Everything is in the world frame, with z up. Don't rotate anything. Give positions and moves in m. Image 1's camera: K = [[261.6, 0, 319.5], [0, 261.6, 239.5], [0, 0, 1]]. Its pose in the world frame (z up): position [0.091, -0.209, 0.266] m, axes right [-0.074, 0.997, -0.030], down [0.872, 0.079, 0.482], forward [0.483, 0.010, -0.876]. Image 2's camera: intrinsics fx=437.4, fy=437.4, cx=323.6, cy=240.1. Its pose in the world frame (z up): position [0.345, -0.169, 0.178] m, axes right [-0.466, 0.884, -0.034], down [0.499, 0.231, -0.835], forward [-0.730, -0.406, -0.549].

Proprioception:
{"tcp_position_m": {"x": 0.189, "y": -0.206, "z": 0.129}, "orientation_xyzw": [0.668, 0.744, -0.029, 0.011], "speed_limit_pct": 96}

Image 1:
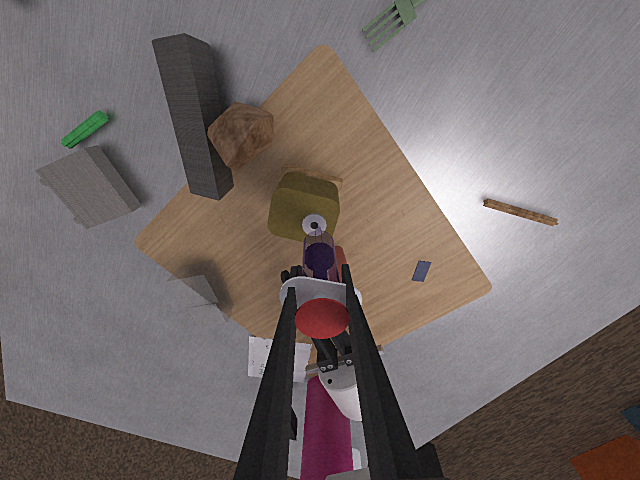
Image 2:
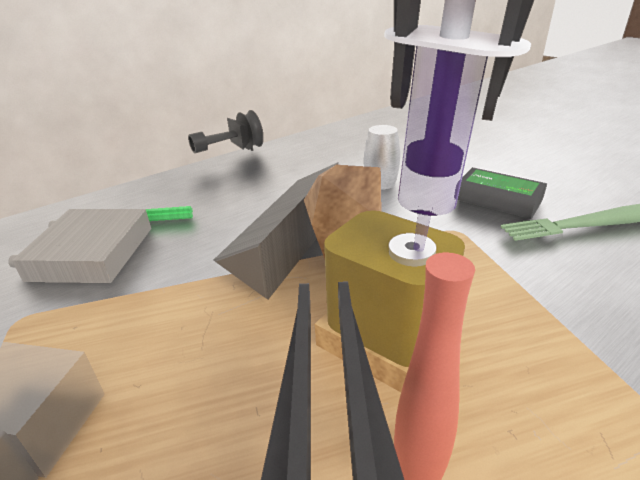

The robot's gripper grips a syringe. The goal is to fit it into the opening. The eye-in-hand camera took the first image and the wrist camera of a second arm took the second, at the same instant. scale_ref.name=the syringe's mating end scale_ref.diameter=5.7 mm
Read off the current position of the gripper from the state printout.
{"x": 0.189, "y": -0.206, "z": 0.129}

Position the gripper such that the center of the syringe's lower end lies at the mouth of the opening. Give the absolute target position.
{"x": 0.187, "y": -0.209, "z": 0.128}
